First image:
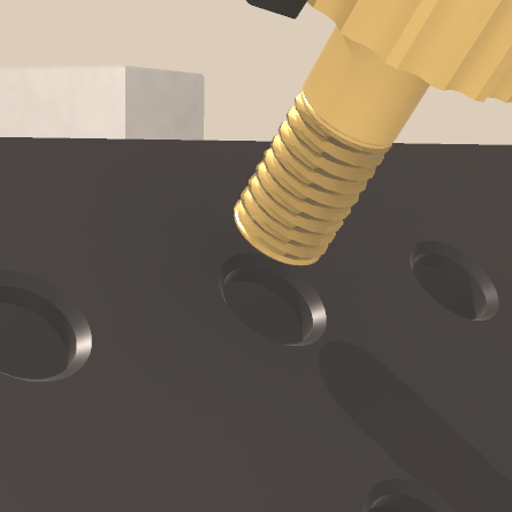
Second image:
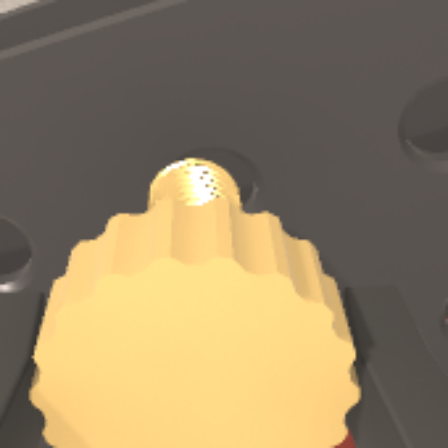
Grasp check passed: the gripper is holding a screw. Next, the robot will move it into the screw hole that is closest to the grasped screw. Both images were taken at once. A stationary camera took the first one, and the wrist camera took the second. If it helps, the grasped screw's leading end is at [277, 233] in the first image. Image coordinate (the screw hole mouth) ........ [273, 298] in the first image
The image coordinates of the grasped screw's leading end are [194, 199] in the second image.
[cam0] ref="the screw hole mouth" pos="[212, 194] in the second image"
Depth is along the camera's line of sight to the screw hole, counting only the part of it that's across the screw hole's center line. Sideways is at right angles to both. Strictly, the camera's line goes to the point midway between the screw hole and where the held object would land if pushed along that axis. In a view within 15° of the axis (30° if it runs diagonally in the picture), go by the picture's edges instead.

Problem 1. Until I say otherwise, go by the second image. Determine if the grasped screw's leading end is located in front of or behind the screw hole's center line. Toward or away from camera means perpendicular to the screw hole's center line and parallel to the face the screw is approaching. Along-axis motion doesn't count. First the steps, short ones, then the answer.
The second image: tip at [194, 199], screw hole at [212, 194]
The first image: tip at [277, 233], screw hole at [273, 298]
Let g be the gap along the axis, d the offset away from the second image's camera, and s the offset to the right in the second image
s ≈ -4.0 mm
In the second image it looks 0.9 mm out along the axis: 0.5 g + 0.87 d + 0.02 s = 0.9
In the first image it looks 10.7 mm out along the axis: 0.8 g - 0.46 d + 0.39 s = 10.7
Solving: g = 12.0 mm, d = -5.8 mm
=> In front

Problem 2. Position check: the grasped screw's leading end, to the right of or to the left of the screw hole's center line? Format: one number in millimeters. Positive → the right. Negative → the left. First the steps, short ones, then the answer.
Tip at [194, 199], screw hole at [212, 194]
Gap along the axis ≈ 12.0 mm
Pushed straight in, it lands at [193, 172]
Its miss has a component of 17.6 px to the left
Scale that way ≈ 4.42 px/mm
Offset = 17.6 / 4.42 = 4.0 mm
=> -4.0

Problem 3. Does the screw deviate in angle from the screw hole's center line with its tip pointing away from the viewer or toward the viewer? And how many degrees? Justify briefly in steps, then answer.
If it were straight, the screw would be seen about 30° from end-on
It's seen about 25° from end-on
Its rear end leans 30 - 25 = 5° toward the viewer, so its tip points away from the viewer
=> Away, 5 degrees
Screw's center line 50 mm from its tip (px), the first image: [407, 14]
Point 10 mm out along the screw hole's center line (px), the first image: [297, 265]
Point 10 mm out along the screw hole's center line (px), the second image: [213, 217]
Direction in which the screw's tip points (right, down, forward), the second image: [0.00, -0.32, 0.95]
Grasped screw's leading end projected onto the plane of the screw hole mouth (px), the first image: [249, 274]
